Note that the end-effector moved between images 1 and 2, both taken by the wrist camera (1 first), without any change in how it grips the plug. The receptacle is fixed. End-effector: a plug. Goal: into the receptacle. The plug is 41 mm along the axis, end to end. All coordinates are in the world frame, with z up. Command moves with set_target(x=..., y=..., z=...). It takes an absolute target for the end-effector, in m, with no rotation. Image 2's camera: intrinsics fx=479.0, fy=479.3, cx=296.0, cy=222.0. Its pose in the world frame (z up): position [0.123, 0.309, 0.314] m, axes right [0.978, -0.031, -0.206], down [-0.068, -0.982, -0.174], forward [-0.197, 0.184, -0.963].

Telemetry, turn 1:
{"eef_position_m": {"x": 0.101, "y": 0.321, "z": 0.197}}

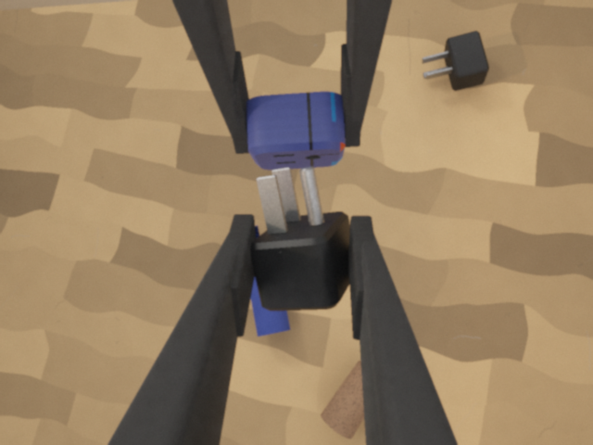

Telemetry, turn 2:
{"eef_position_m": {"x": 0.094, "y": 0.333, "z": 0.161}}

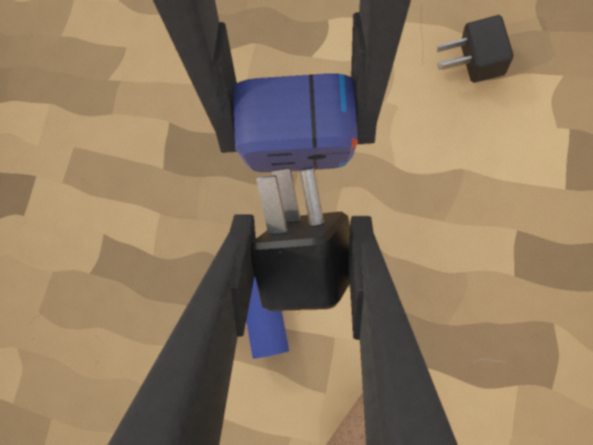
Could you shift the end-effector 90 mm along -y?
set_target(x=0.094, y=0.243, z=0.161)
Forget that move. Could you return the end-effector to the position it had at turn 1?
set_target(x=0.101, y=0.321, z=0.197)
